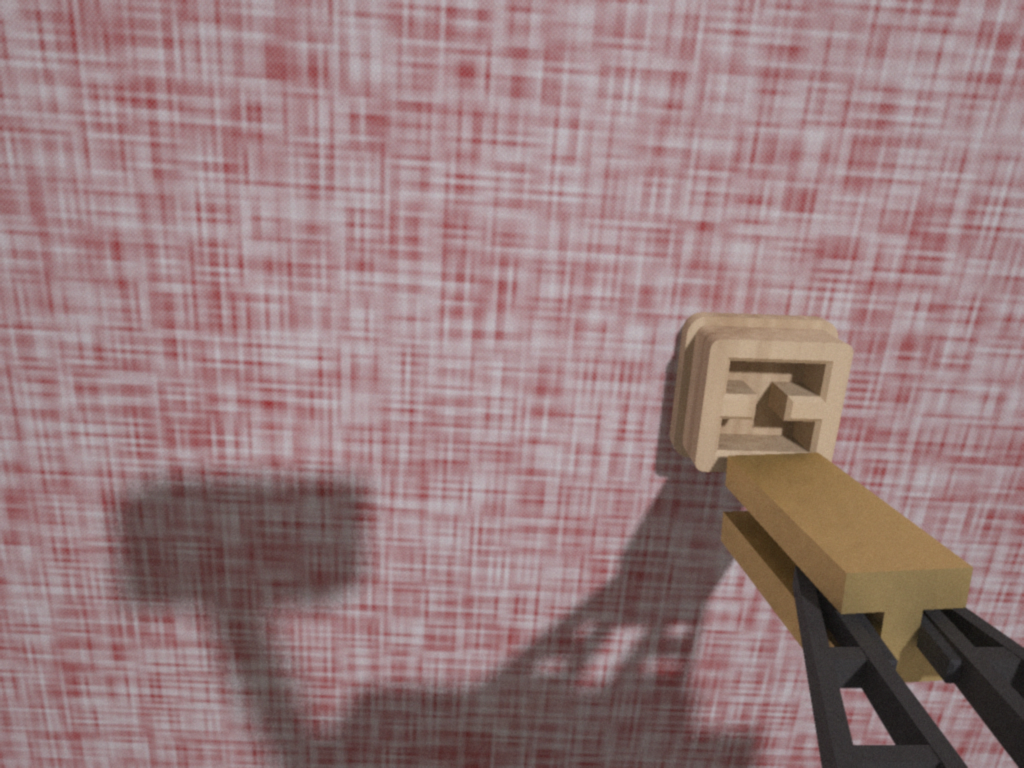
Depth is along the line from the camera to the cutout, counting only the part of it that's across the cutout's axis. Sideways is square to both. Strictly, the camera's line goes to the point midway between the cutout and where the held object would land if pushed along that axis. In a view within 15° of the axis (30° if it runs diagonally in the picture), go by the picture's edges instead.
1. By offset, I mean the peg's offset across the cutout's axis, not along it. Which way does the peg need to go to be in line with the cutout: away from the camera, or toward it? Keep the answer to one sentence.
It needs to go toward the camera.
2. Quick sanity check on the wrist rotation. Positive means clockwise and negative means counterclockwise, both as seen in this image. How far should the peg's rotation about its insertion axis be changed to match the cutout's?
2.4°
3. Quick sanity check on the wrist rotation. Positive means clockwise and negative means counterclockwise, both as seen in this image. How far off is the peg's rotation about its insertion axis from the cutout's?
-2.4°
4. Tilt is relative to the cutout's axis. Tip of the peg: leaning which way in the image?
Left
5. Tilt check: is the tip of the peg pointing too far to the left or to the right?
left
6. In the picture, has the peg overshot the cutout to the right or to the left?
It has overshot to the left.
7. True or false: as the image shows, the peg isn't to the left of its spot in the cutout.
False
